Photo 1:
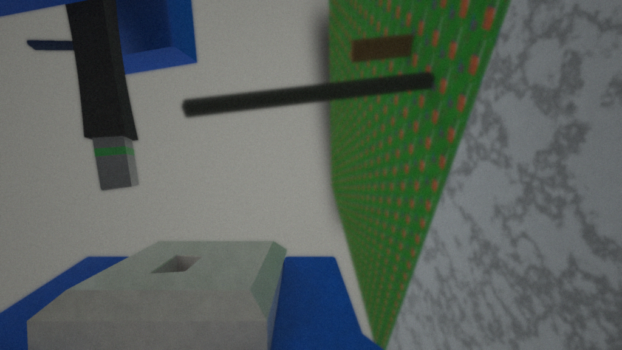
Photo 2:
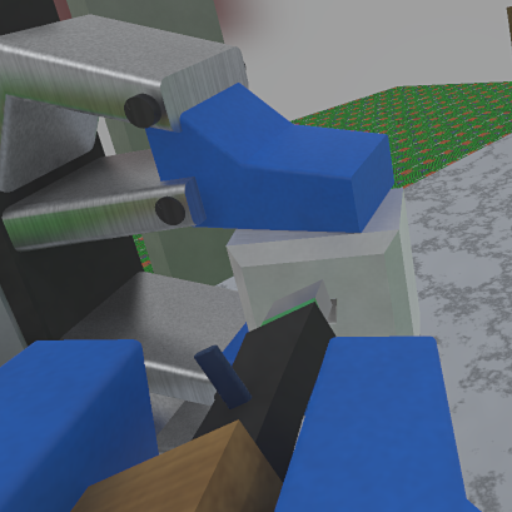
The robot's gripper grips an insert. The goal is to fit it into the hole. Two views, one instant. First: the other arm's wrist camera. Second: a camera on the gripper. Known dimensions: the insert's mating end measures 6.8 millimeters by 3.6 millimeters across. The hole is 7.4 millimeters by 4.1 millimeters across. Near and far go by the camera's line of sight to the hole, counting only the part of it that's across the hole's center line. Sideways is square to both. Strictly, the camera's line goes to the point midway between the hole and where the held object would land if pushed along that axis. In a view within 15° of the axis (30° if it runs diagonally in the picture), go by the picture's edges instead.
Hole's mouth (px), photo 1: (179, 263)
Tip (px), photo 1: (122, 187)
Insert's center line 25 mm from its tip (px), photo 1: (94, 19)
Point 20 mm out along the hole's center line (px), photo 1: (176, 122)
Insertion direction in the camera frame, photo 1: [0.00, 1.00, 0.05]
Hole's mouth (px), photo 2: (313, 313)
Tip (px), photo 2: (306, 301)
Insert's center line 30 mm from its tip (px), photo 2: (216, 502)
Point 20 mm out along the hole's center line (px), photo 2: (281, 423)
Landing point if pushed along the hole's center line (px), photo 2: (320, 254)
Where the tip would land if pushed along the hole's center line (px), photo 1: (124, 256)
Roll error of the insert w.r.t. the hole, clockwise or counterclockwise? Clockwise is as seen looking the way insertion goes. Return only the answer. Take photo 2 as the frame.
Counterclockwise
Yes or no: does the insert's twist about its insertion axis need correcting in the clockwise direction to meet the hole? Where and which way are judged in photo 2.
Yes
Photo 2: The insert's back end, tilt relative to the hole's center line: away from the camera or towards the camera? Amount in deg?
Towards, 6.4°
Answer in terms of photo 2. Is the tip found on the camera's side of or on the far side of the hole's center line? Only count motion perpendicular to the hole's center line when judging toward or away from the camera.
Camera's side
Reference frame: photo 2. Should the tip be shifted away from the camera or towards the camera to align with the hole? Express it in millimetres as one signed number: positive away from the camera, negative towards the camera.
+10.0
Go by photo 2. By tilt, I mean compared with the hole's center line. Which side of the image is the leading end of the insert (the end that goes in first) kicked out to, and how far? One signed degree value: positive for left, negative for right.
-3.4°
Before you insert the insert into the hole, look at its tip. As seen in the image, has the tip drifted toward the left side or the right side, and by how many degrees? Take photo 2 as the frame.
The right side, 3.4 degrees
